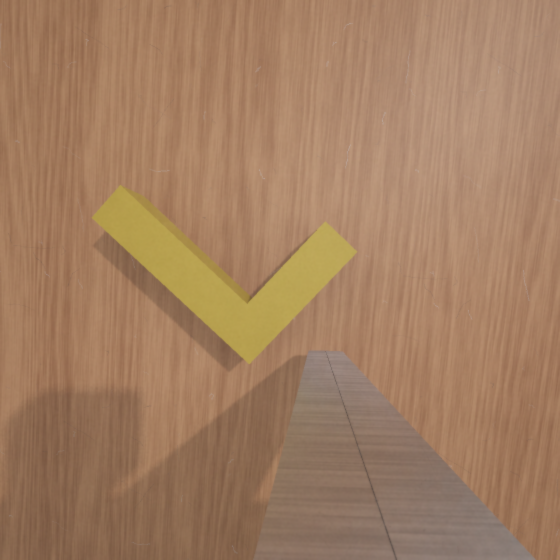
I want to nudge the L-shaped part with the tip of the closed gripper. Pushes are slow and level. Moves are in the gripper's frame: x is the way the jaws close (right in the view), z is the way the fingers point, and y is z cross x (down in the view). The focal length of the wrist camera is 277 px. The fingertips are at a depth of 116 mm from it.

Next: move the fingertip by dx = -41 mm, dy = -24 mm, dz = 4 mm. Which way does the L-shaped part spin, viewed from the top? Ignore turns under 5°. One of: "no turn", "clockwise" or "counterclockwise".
clockwise

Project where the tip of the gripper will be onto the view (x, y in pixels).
(227, 294)

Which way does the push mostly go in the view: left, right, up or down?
left

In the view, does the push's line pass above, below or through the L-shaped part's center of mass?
Below it
